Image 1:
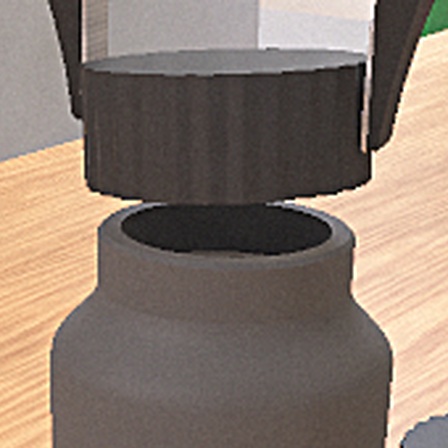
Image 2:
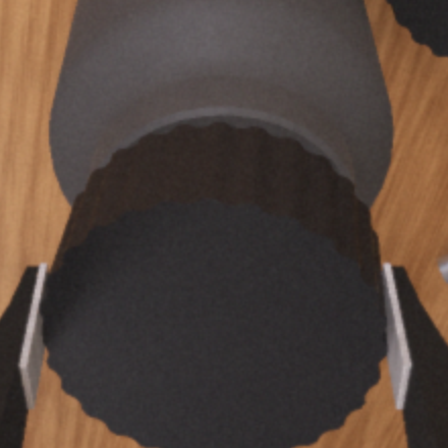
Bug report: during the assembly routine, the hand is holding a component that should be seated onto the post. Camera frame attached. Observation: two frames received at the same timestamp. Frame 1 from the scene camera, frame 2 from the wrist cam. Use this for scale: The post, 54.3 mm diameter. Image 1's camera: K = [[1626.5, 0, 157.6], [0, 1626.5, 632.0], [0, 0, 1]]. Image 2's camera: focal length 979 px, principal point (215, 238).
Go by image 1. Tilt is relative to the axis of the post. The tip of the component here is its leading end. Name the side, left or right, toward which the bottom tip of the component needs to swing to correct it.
left
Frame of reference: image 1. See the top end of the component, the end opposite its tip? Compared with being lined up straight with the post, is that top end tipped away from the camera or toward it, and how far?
Away from the camera, 5 degrees.
